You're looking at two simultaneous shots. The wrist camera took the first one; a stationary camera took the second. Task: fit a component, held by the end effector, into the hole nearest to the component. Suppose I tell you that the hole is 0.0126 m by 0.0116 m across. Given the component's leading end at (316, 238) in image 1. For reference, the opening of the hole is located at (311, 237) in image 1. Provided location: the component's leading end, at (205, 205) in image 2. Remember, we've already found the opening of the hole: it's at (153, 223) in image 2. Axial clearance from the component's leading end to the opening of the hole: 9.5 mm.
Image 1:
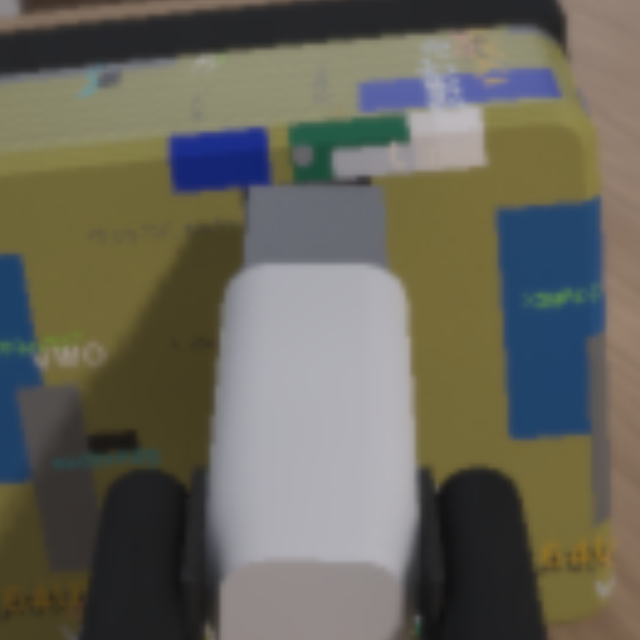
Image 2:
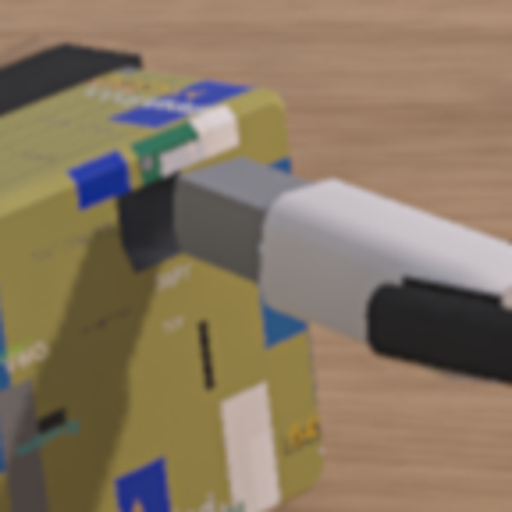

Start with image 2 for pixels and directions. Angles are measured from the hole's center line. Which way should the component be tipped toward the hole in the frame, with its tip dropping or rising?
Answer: dropping
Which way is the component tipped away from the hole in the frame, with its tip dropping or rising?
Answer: rising
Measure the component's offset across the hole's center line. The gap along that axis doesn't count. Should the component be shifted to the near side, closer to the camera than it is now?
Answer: No
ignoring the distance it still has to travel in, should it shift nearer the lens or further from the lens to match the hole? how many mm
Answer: further from the lens, 0.9 mm
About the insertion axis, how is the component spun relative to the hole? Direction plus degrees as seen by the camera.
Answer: CW 5°
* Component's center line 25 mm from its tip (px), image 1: (314, 392)
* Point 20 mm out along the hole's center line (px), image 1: (312, 322)
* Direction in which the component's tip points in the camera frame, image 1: [0.02, -0.57, 0.82]
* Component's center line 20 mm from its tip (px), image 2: (317, 249)
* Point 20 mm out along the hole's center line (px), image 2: (263, 245)
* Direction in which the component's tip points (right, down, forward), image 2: [-0.61, -0.30, 0.73]
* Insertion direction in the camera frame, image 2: [-0.62, -0.16, 0.77]
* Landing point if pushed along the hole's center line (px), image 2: (154, 196)
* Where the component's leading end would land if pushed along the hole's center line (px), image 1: (316, 201)
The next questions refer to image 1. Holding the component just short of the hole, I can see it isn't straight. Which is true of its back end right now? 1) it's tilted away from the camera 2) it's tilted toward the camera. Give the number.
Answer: 1
